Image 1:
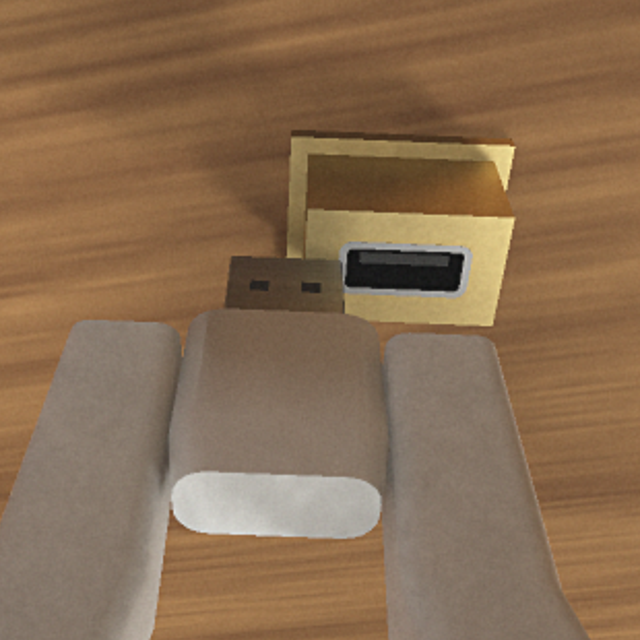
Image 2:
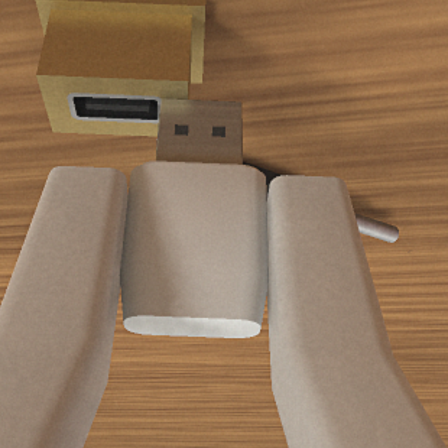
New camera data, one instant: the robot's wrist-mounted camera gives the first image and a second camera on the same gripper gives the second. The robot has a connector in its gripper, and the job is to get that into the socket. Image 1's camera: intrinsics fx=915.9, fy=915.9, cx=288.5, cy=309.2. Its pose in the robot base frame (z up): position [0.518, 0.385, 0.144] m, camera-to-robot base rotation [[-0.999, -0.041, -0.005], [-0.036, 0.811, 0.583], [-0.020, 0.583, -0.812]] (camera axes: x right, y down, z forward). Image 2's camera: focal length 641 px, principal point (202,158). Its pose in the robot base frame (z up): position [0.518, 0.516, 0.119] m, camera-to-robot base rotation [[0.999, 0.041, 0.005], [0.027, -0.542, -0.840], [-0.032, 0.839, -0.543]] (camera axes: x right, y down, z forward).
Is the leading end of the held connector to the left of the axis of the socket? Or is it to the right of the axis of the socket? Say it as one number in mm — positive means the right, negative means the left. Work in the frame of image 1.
-12.8
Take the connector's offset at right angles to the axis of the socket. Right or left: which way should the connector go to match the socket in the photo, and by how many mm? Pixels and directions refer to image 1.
Right, 12.8 mm
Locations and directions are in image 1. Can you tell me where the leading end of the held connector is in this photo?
(285,274)
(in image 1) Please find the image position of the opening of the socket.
(403,270)
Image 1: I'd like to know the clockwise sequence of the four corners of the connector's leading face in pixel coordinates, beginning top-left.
(230,254), (342,259), (339,293), (230,289)
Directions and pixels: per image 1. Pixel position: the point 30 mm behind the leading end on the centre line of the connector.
(277,476)
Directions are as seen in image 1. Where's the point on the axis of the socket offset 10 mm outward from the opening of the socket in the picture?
(412,325)
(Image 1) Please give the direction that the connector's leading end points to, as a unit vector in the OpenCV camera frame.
[0.02, -0.58, 0.81]
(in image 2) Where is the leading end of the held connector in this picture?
(201,108)
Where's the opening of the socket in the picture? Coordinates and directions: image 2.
(116,108)
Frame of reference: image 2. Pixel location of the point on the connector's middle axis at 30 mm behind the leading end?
(193,301)
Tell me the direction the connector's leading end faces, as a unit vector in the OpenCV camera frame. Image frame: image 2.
[0.03, -0.84, 0.54]
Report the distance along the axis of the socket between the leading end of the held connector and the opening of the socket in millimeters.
0.2 mm
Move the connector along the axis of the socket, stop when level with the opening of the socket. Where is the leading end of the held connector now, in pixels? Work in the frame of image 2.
(201,107)
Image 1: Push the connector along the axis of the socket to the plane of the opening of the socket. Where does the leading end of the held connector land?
(285,273)
